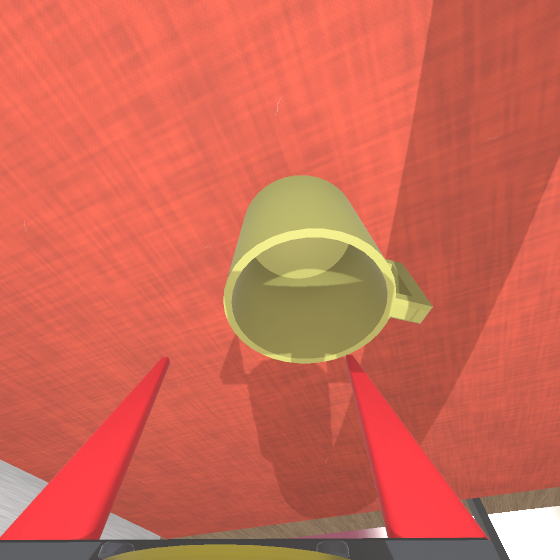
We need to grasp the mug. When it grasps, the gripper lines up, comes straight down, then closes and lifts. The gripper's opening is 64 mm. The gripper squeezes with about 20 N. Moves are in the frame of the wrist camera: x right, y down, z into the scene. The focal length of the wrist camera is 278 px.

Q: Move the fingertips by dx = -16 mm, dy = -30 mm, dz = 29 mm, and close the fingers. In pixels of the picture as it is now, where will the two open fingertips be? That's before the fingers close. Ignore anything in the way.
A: [159, 277] and [296, 275]

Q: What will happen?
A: It's held firmly, and lifts cleanly.

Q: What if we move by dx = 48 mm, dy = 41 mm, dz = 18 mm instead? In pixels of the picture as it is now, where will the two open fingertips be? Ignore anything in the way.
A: [298, 444] and [449, 443]

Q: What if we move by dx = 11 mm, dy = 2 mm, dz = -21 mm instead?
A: [179, 385] and [402, 383]
